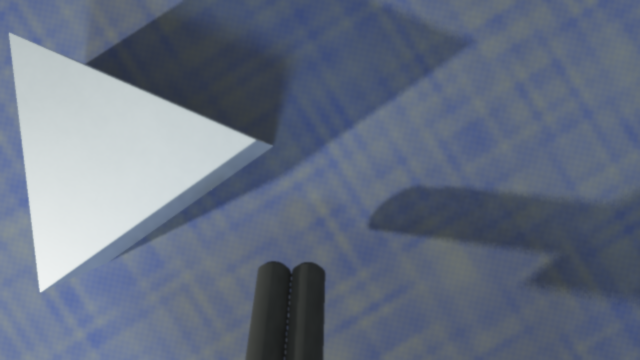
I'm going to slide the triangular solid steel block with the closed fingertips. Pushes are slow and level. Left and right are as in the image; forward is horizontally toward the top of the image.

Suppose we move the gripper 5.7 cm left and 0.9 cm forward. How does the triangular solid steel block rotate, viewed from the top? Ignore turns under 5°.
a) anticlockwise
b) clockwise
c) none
b
